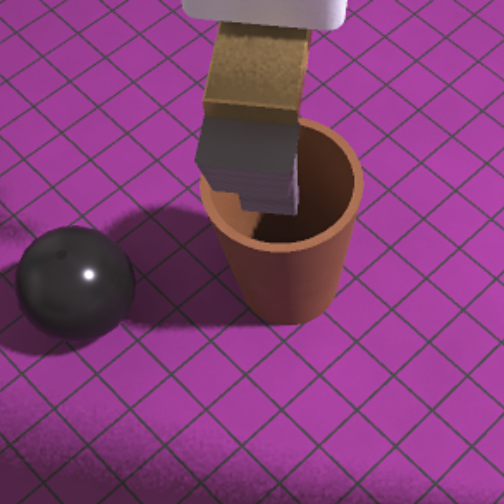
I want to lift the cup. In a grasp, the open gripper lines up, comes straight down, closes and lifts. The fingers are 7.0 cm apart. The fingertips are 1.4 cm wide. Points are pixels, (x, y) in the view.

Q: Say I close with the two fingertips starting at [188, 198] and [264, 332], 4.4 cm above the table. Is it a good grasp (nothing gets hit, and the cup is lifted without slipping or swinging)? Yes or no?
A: No
